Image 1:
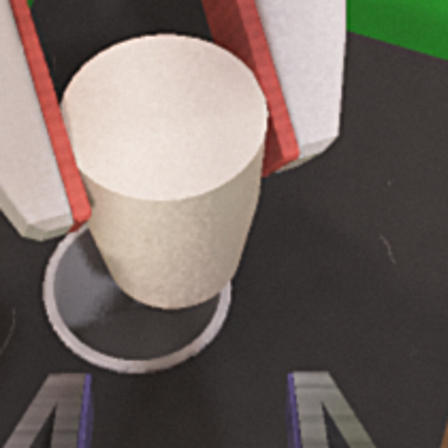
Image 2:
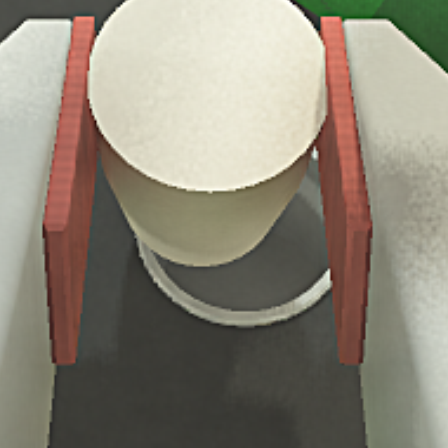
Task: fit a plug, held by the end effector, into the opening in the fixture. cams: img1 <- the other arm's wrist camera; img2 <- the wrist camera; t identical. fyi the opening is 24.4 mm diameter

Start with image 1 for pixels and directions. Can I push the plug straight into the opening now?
Not yet. Swing the plug's tail end 3° right, pivoting on its lower end. Move the plug 5.2 mm left and 1.5 mm towards the camera. Then guide it straight in.
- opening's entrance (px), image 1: (137, 285)
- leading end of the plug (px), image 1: (173, 250)
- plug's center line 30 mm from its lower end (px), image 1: (163, 115)
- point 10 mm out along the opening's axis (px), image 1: (136, 250)
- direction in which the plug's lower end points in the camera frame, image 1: [0.01, 0.48, 0.88]
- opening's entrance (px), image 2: (244, 217)
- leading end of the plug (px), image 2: (200, 190)
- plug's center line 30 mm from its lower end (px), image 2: (209, 78)
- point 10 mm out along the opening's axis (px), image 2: (246, 182)
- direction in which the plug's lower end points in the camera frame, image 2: [-0.03, 0.51, 0.86]
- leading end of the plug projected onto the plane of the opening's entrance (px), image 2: (201, 216)
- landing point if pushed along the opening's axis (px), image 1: (172, 275)
